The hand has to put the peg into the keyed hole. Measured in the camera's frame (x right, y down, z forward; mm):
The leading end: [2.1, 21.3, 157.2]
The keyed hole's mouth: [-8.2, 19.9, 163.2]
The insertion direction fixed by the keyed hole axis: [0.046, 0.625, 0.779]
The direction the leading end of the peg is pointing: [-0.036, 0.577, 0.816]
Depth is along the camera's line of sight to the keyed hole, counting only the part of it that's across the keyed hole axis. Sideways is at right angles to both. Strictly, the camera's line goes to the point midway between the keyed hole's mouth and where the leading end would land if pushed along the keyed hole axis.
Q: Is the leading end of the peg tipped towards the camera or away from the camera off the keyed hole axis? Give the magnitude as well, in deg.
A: 4° away

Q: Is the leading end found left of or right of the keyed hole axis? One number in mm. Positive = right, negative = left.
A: 10

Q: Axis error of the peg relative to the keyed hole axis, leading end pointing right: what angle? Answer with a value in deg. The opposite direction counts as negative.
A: -4

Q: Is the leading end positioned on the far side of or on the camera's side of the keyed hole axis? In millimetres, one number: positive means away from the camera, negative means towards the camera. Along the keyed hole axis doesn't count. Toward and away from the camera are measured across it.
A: -6
